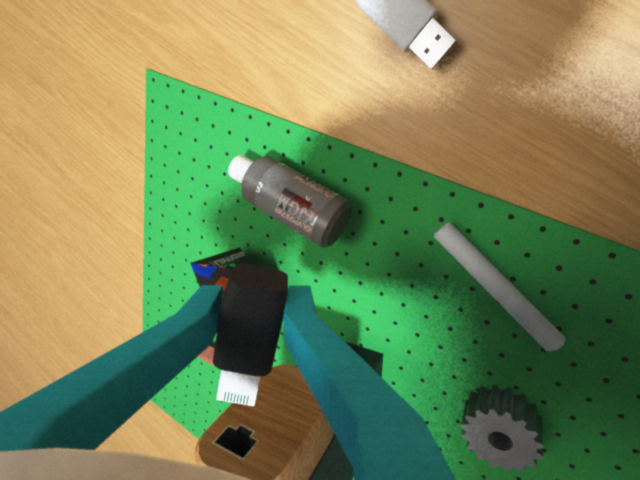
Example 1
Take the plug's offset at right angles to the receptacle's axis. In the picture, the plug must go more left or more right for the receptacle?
More left
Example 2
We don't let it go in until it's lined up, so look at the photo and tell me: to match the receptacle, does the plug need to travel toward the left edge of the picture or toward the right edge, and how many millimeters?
Toward the left edge, 2 mm
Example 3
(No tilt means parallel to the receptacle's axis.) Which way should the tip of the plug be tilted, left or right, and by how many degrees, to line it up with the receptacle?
Right, 12 degrees
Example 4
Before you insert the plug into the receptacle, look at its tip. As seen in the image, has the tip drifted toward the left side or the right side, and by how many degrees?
The left side, 12 degrees
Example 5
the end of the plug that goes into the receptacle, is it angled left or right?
left
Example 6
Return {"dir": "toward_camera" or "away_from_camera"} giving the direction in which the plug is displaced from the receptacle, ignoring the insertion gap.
{"dir": "away_from_camera"}
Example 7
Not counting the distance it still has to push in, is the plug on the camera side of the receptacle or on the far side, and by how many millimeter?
On the far side, 1 mm.
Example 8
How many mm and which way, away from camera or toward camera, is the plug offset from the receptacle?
1 mm away from the camera.
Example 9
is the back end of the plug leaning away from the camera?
no
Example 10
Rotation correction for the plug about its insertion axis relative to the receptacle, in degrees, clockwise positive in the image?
+28
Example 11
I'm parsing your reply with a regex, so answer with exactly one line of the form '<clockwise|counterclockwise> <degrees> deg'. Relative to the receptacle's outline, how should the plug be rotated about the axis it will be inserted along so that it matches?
clockwise 28 deg
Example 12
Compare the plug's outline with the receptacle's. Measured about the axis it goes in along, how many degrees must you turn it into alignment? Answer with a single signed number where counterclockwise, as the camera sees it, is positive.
-28 degrees
